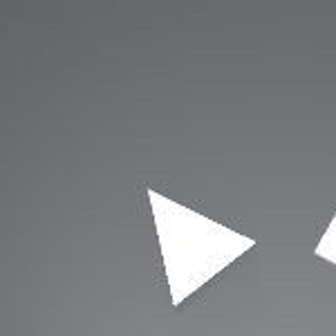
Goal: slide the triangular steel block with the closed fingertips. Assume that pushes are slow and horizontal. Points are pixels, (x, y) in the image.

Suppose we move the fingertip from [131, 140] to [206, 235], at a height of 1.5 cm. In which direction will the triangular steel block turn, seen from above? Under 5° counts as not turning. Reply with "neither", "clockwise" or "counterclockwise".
neither
